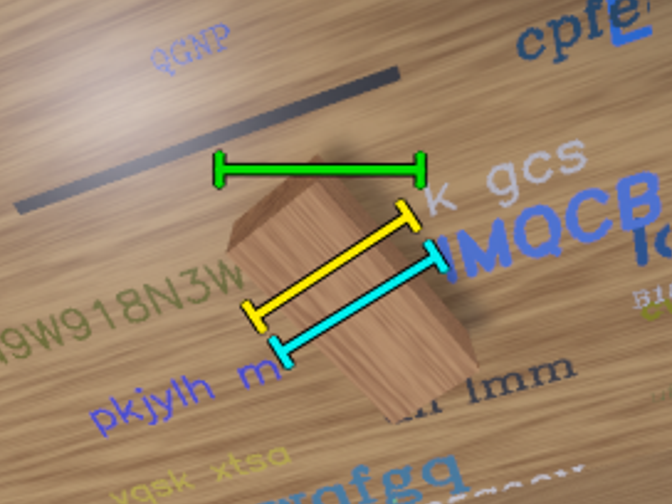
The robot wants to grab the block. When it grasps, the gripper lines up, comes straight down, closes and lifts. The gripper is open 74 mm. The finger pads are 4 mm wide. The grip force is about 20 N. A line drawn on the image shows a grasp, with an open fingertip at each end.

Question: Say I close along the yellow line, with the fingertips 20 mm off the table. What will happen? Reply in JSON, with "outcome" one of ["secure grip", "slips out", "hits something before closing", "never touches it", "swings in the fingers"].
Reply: {"outcome": "secure grip"}
